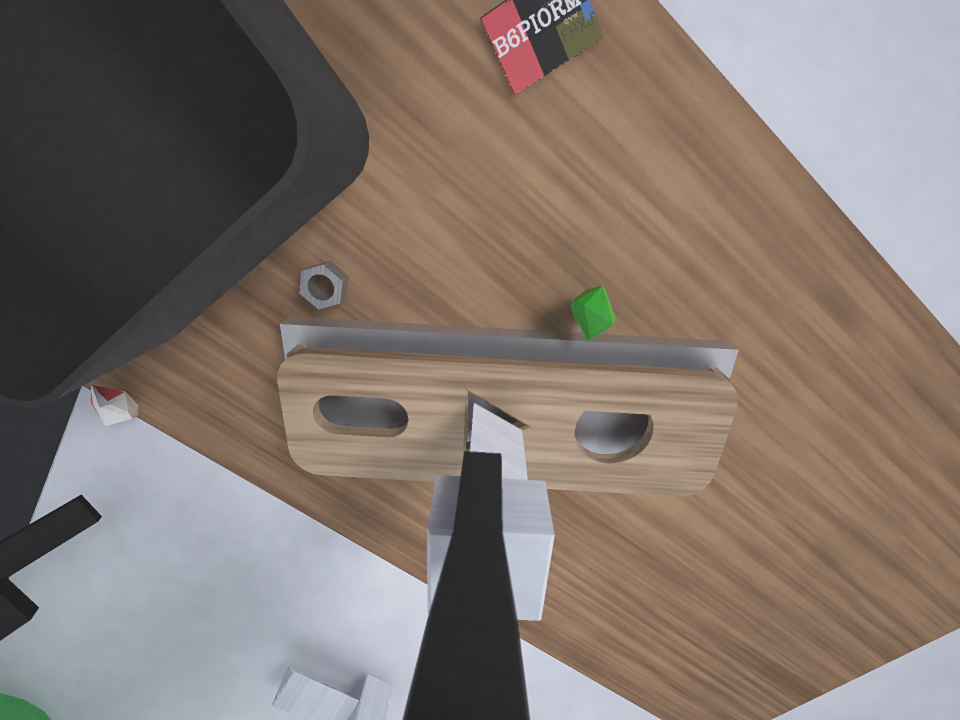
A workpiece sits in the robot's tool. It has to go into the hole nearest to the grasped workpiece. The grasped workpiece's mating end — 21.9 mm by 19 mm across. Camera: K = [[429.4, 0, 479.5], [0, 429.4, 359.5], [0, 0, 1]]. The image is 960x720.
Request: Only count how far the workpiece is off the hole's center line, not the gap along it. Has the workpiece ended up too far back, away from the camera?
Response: No
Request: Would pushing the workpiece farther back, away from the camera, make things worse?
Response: No
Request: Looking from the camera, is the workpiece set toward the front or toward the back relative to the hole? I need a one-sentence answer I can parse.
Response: It is set toward the front.
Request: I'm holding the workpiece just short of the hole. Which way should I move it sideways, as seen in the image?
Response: Left.
